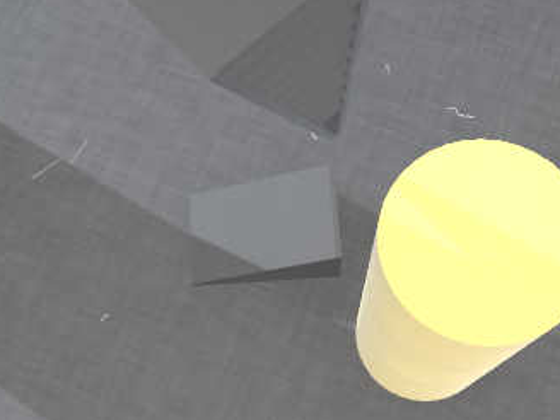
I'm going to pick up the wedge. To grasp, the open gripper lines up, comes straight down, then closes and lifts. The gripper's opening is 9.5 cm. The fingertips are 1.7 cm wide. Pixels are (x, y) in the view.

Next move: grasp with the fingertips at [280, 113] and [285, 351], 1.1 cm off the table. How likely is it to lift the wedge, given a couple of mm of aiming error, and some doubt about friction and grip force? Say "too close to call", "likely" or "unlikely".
likely
